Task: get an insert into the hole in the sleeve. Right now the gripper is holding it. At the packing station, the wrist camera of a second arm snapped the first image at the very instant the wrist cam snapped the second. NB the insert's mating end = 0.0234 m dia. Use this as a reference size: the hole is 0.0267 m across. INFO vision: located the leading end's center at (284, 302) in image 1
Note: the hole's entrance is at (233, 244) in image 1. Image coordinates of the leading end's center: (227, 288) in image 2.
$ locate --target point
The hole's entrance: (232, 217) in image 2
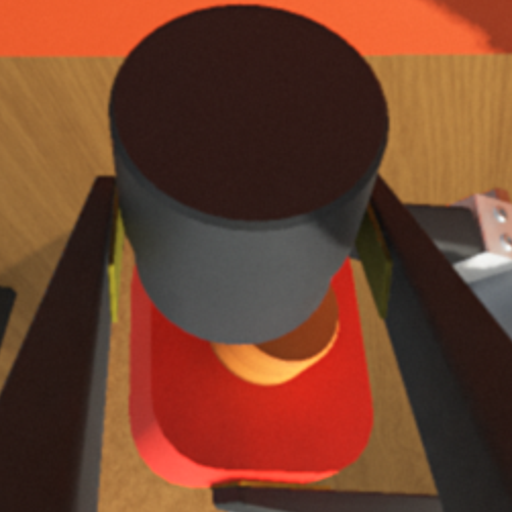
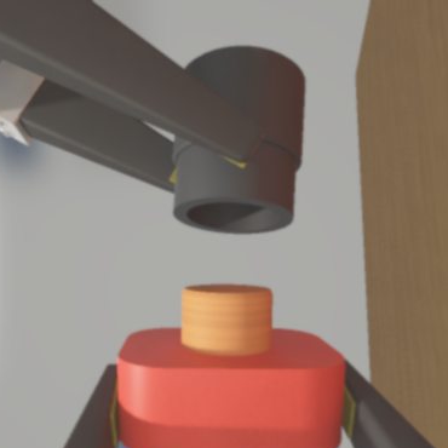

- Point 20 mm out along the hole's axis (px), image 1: (228, 293)
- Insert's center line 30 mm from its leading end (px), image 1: (236, 345)
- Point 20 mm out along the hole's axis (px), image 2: (227, 286)
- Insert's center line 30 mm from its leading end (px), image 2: (225, 400)
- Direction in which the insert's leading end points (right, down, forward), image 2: [0.00, -0.99, -0.12]
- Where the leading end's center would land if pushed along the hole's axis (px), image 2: (233, 205)
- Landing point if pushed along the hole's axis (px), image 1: (296, 248)
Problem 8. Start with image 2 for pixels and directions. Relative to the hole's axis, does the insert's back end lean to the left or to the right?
Right
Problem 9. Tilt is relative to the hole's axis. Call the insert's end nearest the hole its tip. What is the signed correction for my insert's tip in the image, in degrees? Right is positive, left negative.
3°
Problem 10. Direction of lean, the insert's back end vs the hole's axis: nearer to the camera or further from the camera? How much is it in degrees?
Further, 15°
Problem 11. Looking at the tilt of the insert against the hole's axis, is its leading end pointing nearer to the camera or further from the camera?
Nearer
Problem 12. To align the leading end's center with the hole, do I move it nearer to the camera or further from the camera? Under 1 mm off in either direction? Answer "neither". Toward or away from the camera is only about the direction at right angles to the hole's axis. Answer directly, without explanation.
Further
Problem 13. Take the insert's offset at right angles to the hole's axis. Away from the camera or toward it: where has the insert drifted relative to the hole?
Toward it
